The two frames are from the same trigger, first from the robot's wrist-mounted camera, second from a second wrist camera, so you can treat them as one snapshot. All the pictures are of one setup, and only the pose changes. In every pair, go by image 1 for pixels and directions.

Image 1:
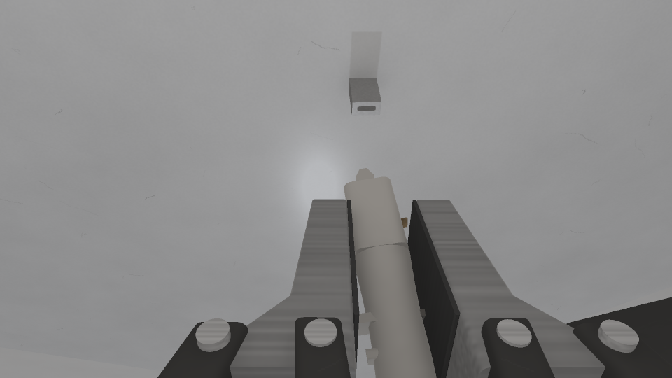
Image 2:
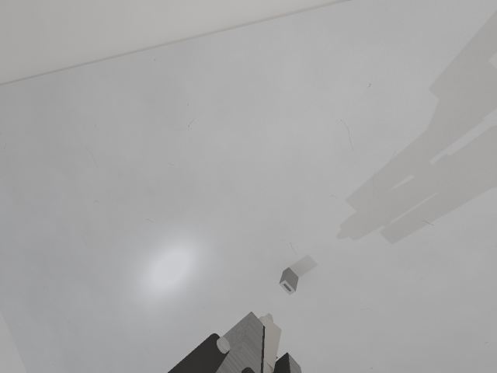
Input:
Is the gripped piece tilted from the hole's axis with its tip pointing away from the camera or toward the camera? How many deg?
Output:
1° toward

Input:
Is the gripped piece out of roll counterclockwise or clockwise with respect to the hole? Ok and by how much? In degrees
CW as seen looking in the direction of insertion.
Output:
7° counterclockwise

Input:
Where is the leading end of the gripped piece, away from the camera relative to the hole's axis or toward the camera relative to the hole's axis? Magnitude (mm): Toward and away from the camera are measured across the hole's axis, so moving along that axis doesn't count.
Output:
3.4 mm away

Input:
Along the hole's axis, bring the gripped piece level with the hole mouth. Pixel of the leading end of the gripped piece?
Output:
(356, 118)

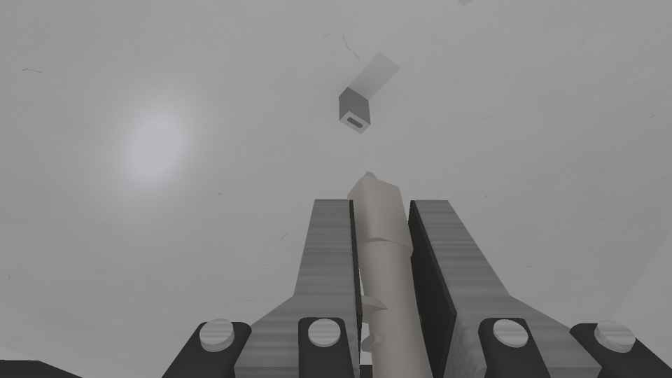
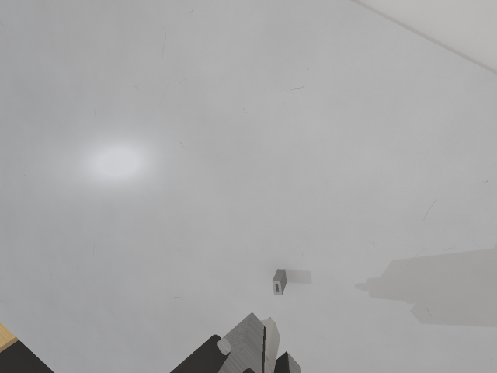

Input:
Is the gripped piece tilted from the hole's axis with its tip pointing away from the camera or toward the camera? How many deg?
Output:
4° away

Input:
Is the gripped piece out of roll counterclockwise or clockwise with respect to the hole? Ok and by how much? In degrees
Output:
9° counterclockwise

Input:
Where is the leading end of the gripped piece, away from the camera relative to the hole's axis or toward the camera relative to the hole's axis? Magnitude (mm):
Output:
1.3 mm away

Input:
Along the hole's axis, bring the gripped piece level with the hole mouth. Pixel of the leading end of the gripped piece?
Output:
(366, 125)

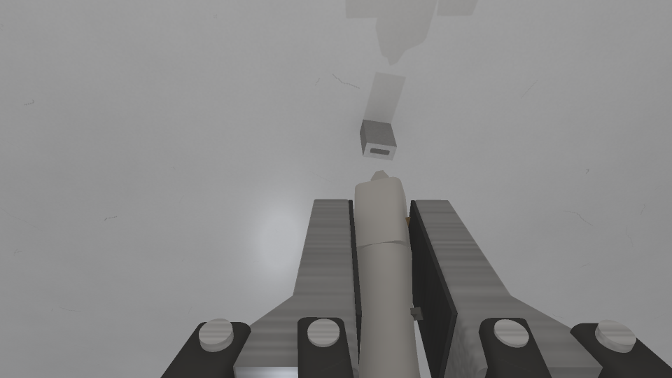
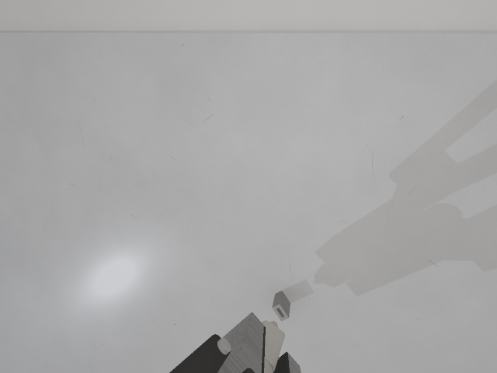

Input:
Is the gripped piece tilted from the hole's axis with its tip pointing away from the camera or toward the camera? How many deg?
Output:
5° toward

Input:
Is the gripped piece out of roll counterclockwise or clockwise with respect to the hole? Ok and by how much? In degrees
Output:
29° counterclockwise

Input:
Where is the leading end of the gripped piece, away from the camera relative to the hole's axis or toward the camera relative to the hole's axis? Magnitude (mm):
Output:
2.0 mm away

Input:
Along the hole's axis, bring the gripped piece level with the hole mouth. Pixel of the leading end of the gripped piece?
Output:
(376, 157)

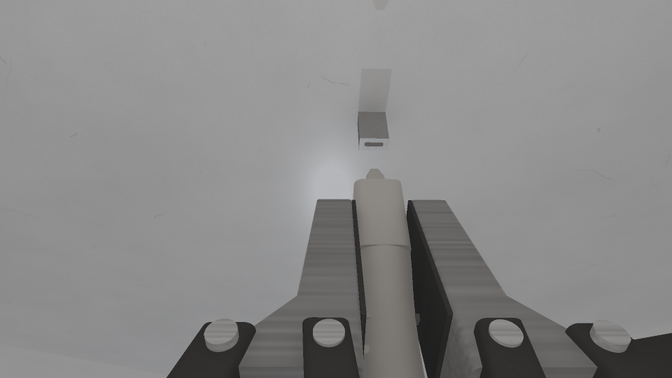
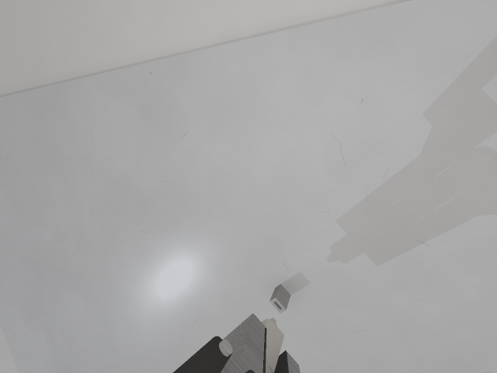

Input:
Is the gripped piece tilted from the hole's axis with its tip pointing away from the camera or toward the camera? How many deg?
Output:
0°

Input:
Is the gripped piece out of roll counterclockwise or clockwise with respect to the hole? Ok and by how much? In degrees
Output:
0°

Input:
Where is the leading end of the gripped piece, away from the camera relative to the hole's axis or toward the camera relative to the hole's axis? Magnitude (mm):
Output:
3.4 mm toward

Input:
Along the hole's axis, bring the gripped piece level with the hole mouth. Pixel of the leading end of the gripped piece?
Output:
(371, 136)

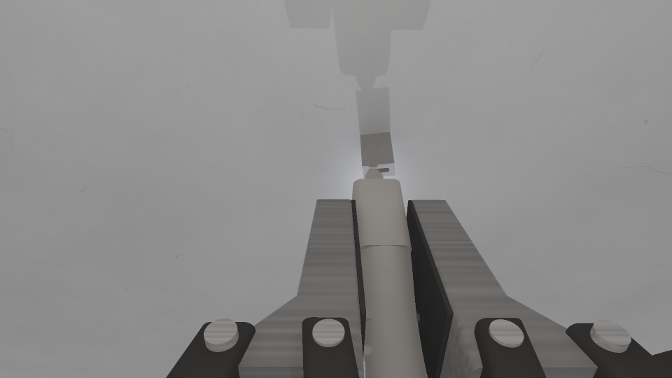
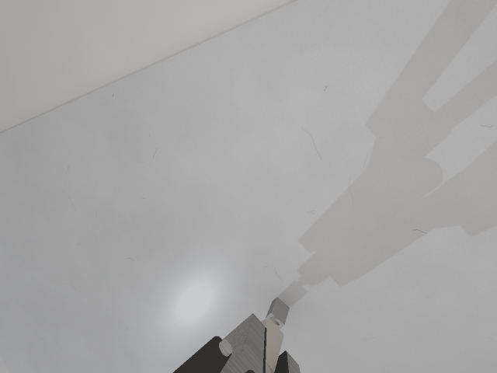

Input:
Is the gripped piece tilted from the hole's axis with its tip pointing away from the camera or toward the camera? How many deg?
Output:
1° toward

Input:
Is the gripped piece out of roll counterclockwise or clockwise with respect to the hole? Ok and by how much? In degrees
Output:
9° clockwise

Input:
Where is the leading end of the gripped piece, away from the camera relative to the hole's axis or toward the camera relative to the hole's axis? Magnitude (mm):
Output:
1.5 mm toward

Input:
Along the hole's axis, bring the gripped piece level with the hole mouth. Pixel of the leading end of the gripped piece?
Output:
(372, 167)

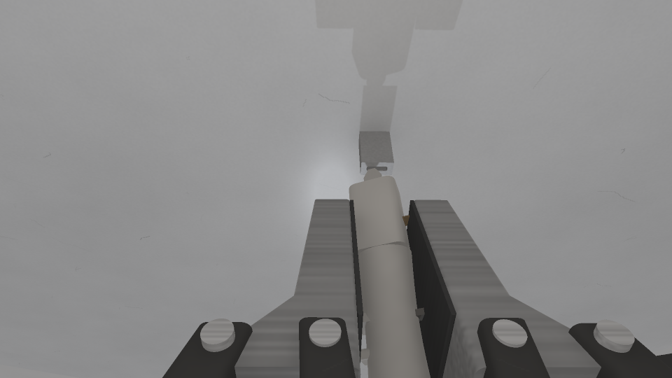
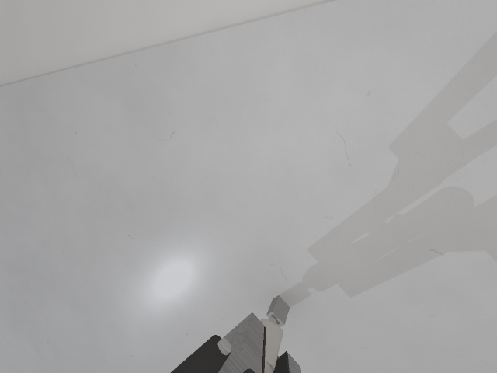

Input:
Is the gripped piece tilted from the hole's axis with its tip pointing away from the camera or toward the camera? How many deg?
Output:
0°

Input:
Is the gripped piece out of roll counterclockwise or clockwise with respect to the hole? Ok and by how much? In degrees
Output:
20° counterclockwise

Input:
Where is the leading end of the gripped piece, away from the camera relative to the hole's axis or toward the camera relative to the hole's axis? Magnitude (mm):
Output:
0.3 mm toward

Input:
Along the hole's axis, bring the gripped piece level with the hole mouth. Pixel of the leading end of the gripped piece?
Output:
(371, 168)
